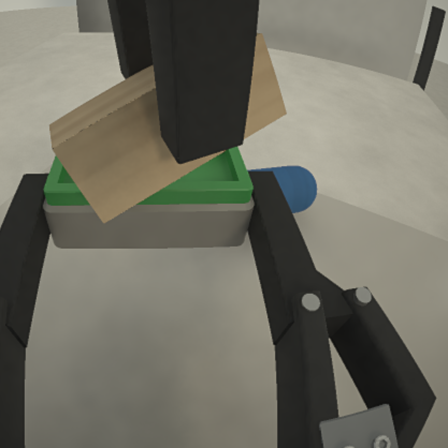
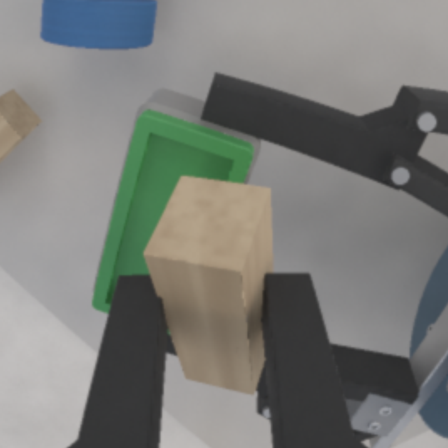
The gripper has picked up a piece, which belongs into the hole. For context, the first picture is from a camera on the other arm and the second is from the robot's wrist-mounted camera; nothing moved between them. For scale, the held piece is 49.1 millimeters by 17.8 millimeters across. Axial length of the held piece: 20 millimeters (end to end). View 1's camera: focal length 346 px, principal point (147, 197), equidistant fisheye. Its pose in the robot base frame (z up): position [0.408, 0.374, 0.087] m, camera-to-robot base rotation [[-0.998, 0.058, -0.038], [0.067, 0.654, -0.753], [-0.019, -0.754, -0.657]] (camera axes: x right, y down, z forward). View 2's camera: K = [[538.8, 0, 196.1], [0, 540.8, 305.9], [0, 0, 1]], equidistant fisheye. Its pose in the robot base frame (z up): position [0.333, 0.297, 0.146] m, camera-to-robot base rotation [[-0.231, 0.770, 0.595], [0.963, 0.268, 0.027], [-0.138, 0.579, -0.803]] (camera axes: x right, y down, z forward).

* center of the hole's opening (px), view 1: (148, 160)
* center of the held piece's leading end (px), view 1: (185, 151)
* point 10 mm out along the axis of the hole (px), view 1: (147, 132)
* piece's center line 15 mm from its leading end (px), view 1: (159, 98)
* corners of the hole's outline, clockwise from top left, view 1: (69, 144), (226, 142), (239, 181), (57, 183)
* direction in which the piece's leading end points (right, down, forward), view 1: [0.42, 0.73, 0.54]
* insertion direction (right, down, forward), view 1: [0.01, 0.75, 0.66]
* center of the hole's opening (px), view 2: (163, 238)
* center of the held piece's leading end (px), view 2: (235, 260)
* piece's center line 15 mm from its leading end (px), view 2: (215, 315)
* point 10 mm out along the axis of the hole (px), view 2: (155, 257)
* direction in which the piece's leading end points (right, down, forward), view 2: [0.32, -0.81, 0.49]
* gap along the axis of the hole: 15 mm
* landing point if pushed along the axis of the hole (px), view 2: (239, 231)
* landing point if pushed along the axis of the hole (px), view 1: (182, 198)
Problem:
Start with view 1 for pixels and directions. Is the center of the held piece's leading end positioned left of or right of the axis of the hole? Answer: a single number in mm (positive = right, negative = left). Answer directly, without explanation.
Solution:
10
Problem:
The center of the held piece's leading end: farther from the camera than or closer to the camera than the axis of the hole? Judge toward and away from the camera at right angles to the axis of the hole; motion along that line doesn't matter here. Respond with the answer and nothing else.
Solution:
closer
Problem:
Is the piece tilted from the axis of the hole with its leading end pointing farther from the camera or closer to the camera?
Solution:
closer
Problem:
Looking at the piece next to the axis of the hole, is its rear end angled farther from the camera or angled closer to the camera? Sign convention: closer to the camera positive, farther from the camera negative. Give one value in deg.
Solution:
-3
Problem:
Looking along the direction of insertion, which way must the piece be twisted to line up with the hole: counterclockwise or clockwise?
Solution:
clockwise
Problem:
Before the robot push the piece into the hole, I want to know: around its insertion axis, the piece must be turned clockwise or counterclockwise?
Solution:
Clockwise
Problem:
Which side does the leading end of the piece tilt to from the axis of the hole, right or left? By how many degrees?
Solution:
25° right
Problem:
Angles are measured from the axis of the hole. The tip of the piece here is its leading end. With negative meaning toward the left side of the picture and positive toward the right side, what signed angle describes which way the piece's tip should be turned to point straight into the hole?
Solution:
-25°
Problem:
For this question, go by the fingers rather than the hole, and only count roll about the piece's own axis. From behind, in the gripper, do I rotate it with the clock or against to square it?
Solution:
with
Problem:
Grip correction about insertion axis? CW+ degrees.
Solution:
+6°
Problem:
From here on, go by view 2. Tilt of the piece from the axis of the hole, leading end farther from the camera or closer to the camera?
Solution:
closer
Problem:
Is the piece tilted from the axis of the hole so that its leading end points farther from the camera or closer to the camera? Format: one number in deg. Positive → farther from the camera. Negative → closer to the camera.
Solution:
-24
